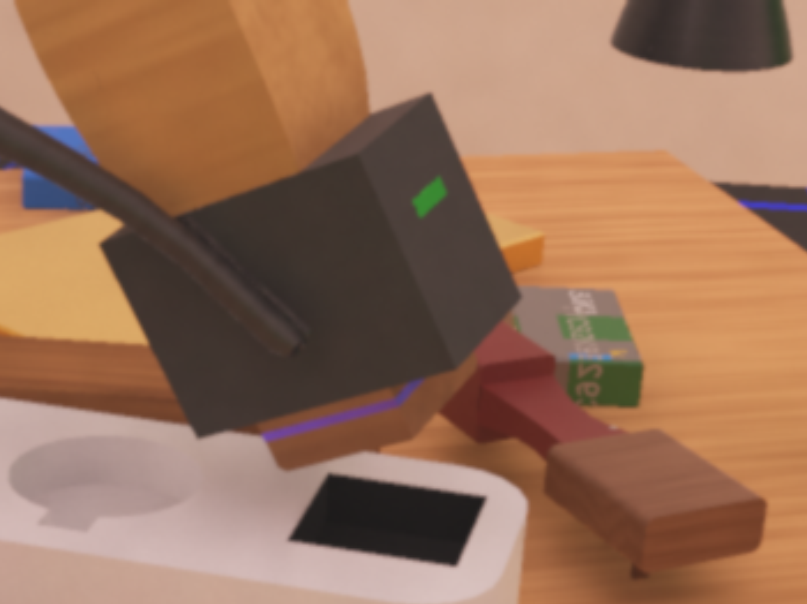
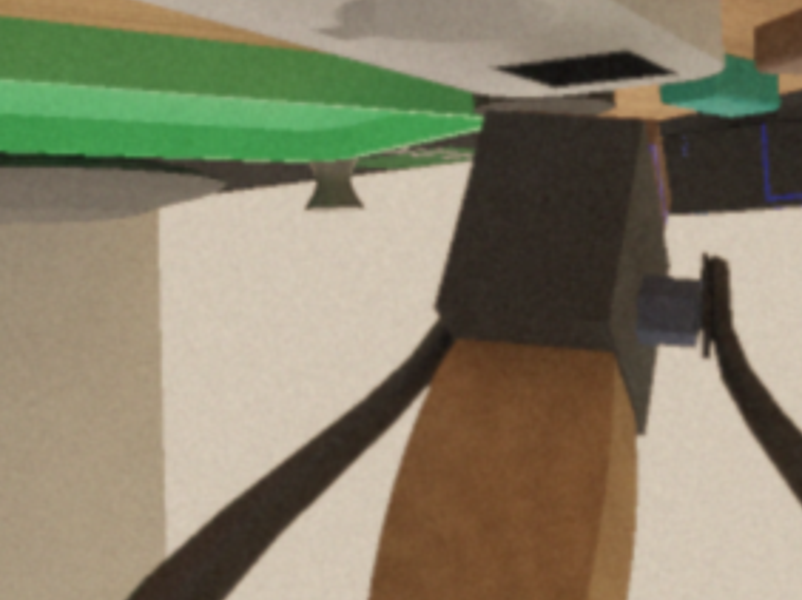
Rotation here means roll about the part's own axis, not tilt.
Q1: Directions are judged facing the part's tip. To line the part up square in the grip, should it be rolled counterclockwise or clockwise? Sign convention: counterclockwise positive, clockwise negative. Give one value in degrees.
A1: 5
